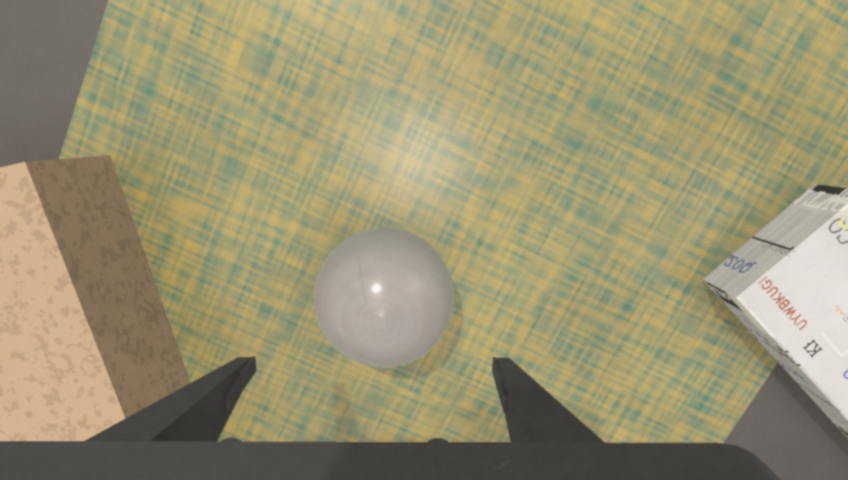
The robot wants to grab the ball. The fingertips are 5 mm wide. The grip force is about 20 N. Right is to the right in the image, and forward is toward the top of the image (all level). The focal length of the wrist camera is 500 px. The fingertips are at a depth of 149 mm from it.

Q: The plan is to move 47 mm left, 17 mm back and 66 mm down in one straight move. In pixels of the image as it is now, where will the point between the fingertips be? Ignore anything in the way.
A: (281, 330)

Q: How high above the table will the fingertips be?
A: 12 mm

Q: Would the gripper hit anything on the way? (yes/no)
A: yes

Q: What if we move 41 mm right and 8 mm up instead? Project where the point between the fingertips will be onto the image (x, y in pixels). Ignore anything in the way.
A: (518, 377)
